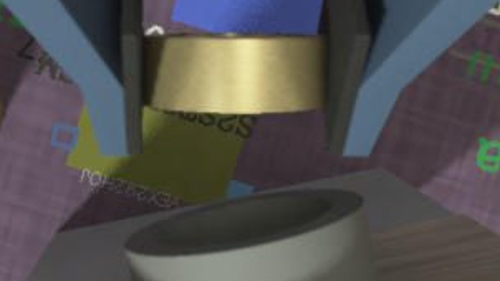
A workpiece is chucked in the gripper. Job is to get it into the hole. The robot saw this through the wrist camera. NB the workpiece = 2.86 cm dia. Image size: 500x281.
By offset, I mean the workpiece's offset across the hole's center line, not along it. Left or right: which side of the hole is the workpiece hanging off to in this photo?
right
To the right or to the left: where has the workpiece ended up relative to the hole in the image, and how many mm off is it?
To the right, 2.3 mm
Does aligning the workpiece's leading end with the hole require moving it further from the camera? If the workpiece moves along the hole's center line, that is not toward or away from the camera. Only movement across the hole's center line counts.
Yes
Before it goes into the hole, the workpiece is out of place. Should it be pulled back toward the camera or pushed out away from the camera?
Pushed out
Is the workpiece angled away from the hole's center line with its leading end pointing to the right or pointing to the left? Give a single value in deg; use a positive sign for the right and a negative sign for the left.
-11.8
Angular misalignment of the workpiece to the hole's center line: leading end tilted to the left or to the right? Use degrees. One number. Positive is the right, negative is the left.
-11.8
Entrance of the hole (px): (242, 219)
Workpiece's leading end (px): (233, 103)
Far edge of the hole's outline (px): (239, 203)
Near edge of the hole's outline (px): (245, 240)
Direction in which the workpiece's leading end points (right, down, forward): [0.00, 0.99, 0.11]
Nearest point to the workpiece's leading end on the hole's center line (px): (219, 104)
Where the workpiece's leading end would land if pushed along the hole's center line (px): (257, 221)
